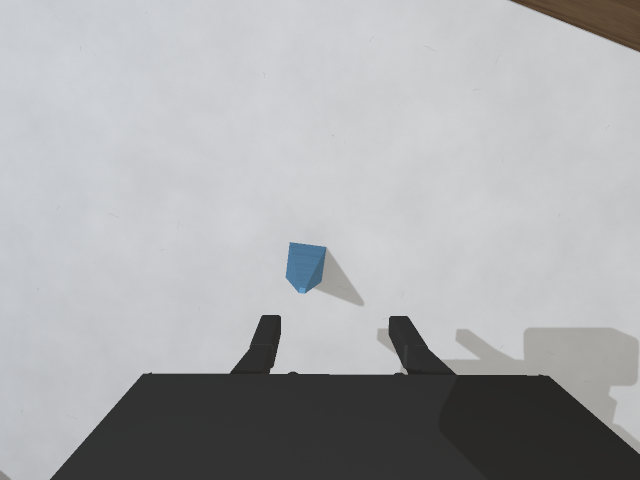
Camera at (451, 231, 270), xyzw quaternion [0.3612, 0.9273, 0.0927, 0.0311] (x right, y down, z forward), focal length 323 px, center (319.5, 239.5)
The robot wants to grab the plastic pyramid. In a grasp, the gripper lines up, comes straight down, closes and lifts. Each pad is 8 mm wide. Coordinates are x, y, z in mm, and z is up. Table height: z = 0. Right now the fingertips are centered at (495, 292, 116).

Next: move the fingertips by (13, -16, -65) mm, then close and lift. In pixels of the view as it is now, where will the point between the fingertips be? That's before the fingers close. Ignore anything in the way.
(301, 280)

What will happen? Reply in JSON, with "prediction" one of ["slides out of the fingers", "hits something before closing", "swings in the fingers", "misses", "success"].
{"prediction": "success"}
